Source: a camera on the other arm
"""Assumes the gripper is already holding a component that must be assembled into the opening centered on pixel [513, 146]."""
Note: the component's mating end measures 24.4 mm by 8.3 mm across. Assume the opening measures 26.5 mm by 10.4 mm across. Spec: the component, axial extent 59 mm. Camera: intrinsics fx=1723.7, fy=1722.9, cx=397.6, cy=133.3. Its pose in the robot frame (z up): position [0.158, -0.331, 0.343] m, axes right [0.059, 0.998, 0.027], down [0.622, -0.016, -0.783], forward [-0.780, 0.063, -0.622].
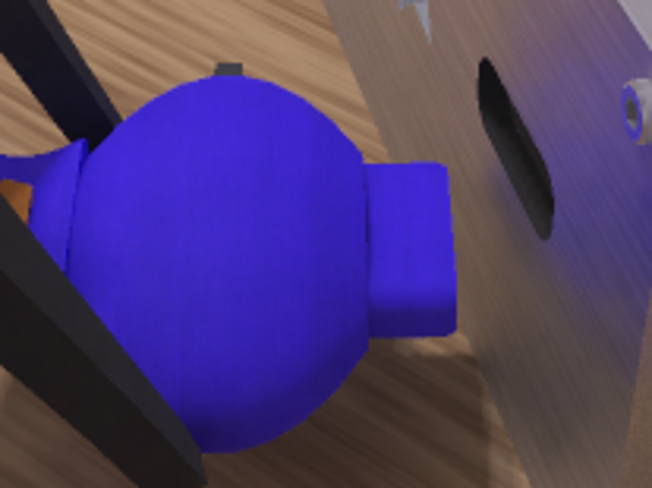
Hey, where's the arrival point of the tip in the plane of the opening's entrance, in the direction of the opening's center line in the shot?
(496, 239)
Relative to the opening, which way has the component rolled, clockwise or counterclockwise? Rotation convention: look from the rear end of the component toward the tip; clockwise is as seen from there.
Clockwise
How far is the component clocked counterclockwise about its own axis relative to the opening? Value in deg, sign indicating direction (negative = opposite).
-4
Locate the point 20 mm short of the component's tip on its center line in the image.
(282, 249)
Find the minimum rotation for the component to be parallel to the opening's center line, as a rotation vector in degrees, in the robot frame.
[-1, 0, 13]
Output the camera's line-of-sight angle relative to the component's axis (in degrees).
86
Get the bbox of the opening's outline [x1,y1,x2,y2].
[477, 57, 554, 239]
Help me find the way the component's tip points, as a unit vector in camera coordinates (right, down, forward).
[1.00, -0.01, 0.04]
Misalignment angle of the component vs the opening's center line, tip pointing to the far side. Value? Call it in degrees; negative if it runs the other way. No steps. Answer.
-10
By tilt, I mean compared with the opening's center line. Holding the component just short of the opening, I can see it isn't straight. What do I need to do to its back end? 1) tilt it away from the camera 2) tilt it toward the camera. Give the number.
2
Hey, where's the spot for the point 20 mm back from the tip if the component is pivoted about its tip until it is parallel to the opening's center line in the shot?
(286, 274)
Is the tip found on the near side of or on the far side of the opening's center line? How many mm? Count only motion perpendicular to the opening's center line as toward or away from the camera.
13.2 mm to the far side
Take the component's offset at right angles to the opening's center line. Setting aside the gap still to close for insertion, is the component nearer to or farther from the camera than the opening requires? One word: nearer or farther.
farther
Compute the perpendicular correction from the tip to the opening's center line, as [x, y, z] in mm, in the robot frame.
[2.7, 0.6, 16.6]
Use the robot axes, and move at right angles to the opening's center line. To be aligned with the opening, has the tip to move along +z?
Yes
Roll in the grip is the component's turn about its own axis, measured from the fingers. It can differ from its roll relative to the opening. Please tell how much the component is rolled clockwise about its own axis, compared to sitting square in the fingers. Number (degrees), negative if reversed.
0
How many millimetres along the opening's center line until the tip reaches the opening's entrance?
5.8 mm
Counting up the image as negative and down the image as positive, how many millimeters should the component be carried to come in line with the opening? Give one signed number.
-10.4 mm
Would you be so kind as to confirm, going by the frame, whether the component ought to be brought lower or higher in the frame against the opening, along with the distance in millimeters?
Higher, 10.4 mm
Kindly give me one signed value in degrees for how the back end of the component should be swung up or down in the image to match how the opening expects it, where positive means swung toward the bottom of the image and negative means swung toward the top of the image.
+8°
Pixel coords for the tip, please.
(450, 247)
